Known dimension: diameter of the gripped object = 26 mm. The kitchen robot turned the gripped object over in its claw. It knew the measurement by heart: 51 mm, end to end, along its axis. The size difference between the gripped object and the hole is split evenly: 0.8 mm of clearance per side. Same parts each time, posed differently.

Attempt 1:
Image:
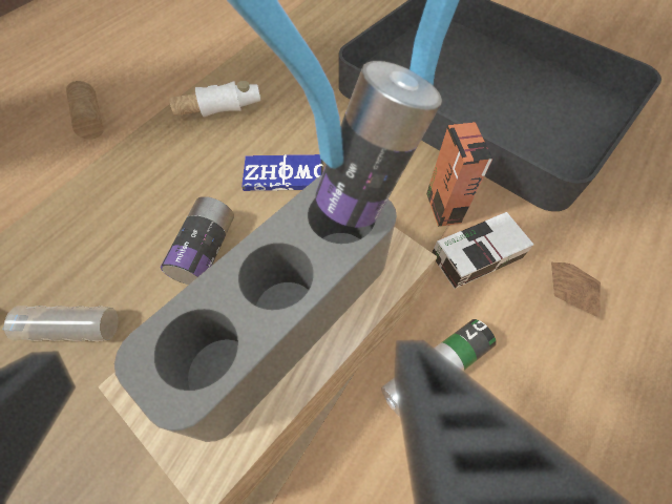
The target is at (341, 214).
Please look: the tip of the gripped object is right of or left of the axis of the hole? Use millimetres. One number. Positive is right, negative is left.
2
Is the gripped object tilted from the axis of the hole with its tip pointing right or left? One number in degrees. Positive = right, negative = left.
-18
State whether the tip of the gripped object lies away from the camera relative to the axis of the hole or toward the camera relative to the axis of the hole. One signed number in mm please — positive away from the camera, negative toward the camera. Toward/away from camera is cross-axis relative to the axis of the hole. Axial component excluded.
1
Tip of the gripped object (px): (347, 203)
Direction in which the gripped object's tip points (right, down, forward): [-0.31, 0.63, 0.71]

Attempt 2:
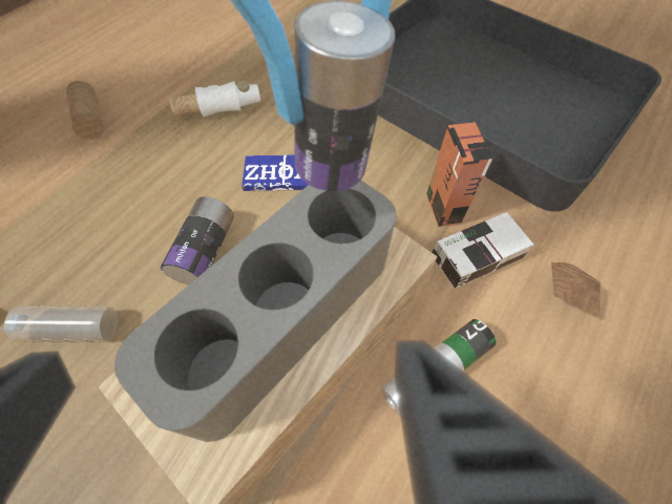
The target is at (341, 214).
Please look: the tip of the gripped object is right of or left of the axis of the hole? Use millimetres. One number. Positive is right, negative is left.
-4
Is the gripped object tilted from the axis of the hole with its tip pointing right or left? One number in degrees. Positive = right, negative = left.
-5
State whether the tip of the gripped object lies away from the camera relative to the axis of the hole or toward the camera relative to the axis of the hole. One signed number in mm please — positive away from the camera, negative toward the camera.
7
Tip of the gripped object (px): (330, 164)
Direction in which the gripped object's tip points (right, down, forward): [-0.09, 0.51, 0.85]

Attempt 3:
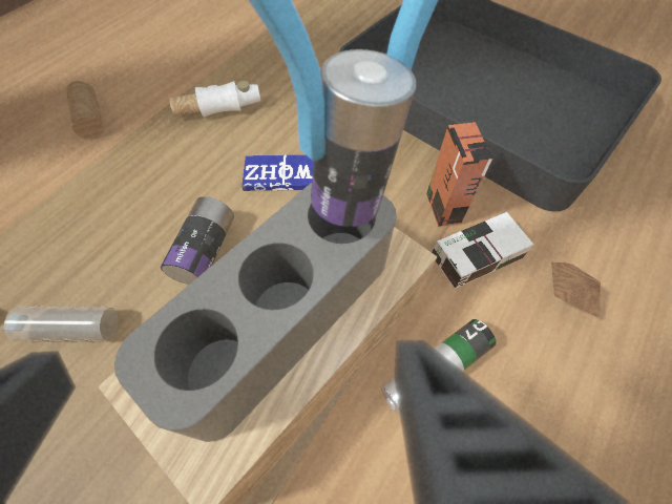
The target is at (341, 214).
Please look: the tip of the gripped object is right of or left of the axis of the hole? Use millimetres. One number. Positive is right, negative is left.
1
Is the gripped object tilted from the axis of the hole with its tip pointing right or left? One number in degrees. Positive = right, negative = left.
-6
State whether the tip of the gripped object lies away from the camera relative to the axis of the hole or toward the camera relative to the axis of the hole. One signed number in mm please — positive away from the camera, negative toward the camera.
-2
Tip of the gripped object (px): (345, 199)
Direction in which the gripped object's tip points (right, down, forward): [-0.11, 0.56, 0.82]

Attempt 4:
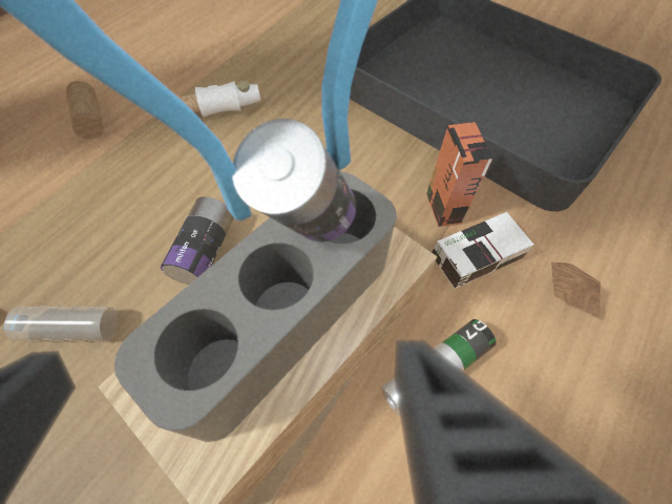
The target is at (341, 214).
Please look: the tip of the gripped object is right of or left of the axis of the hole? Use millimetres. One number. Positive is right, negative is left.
-8
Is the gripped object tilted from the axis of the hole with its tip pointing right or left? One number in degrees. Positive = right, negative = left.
12
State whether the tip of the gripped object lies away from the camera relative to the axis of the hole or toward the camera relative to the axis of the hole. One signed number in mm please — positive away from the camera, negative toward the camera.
-2
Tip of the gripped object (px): (322, 208)
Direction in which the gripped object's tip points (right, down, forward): [0.21, 0.12, 0.97]

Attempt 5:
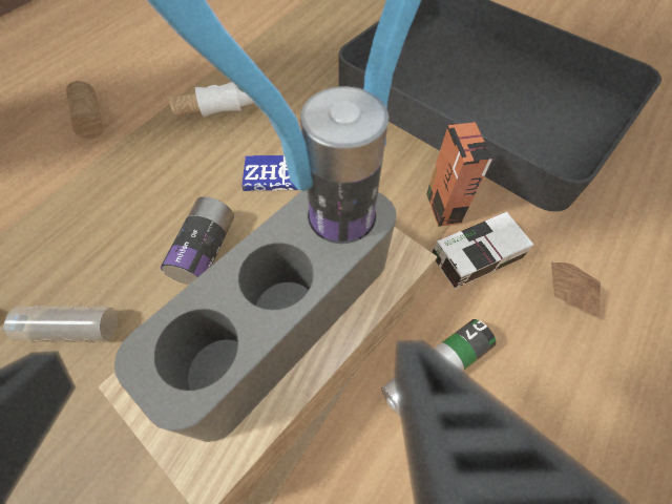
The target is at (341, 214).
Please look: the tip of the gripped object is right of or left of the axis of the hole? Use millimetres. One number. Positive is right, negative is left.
0
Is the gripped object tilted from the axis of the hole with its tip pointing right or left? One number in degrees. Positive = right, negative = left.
0
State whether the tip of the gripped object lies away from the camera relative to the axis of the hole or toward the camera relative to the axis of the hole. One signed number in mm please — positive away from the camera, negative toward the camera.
0
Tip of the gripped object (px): (341, 214)
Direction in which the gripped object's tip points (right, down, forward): [0.00, 0.50, 0.86]

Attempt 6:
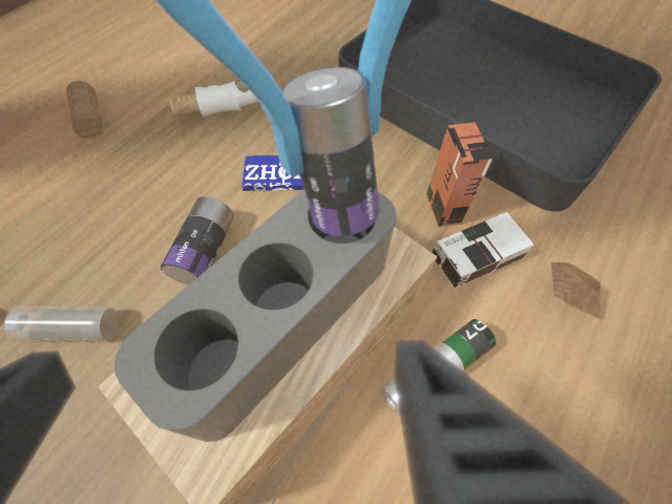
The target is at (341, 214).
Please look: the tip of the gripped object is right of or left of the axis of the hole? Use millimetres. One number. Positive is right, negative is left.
2
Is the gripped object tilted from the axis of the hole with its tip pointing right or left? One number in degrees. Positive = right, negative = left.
10
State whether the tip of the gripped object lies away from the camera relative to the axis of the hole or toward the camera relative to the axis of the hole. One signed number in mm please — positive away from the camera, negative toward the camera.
-3
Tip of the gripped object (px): (345, 212)
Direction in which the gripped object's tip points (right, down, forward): [0.16, 0.68, 0.72]

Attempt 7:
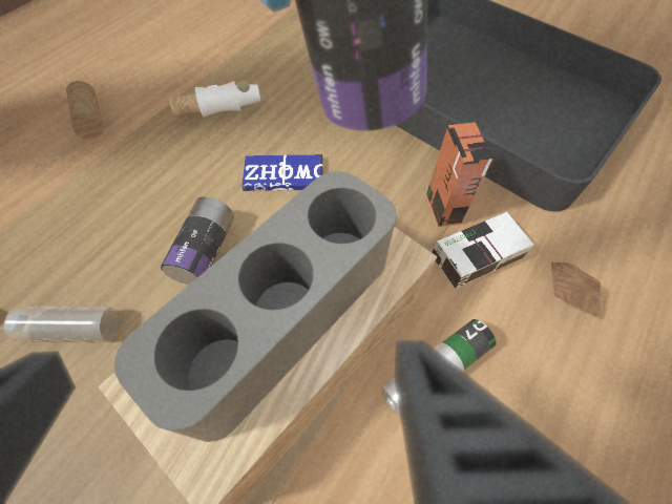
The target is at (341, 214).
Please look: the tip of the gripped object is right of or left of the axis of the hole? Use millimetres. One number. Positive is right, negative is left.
7
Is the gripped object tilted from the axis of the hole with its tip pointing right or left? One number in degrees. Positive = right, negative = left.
11
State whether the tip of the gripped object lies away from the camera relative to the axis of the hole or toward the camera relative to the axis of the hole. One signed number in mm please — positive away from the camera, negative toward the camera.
-9
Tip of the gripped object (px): (373, 95)
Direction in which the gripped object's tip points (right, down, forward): [0.18, 0.53, 0.83]

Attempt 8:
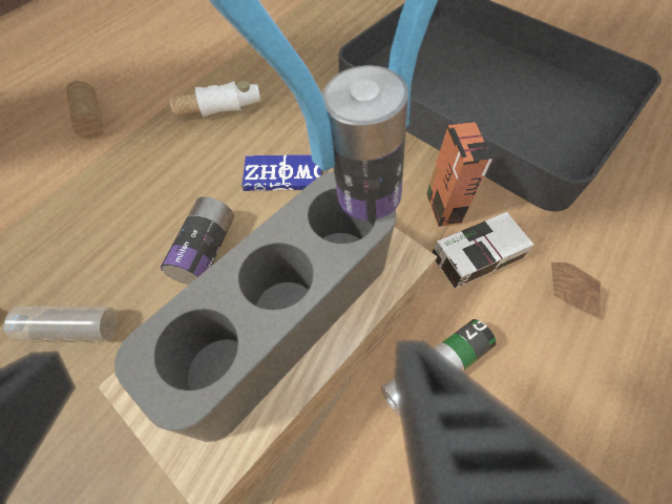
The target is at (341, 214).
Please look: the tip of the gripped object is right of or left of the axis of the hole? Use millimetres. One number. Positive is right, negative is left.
11
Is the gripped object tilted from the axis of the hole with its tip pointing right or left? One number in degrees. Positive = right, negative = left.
6
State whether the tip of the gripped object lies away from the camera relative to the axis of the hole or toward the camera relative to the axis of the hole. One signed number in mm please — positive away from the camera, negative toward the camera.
10
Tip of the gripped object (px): (369, 194)
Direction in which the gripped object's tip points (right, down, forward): [0.10, 0.48, 0.87]
